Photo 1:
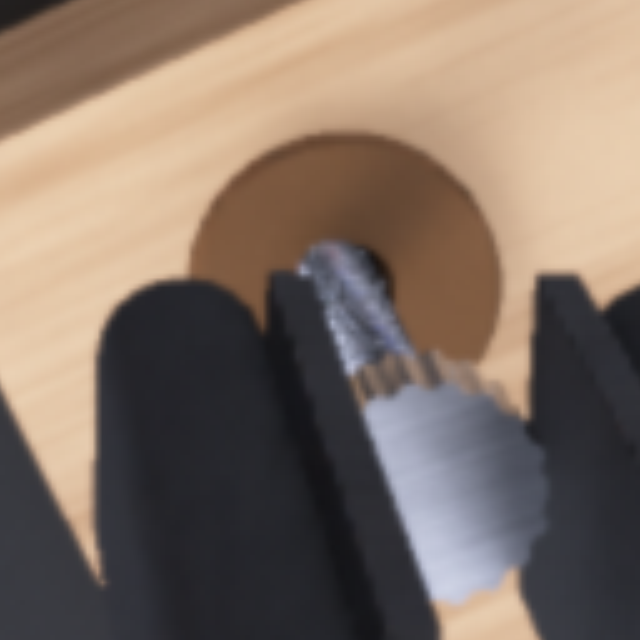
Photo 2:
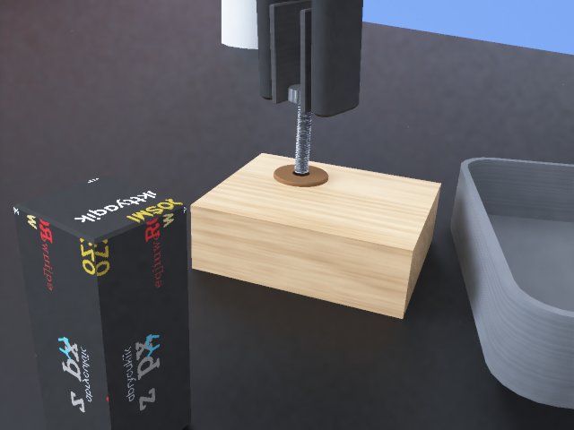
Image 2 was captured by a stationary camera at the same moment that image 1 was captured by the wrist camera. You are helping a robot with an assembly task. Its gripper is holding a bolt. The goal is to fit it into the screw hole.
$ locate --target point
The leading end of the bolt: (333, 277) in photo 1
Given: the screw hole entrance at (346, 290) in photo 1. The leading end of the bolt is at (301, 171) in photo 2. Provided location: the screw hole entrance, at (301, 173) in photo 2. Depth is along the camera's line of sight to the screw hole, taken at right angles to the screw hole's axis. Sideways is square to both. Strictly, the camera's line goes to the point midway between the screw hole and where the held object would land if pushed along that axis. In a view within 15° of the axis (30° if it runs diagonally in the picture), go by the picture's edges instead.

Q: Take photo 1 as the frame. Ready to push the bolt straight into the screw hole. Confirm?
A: No. Shift the bolt 1.2 mm farther from the camera. Then slide it straight in.
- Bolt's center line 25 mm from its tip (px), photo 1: (414, 452)
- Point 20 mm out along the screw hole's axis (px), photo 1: (411, 428)
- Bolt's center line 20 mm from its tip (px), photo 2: (304, 116)
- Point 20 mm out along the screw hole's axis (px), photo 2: (304, 118)
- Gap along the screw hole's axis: 0.1 mm
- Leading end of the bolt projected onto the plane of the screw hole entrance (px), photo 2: (301, 172)
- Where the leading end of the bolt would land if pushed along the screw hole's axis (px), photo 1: (333, 276)
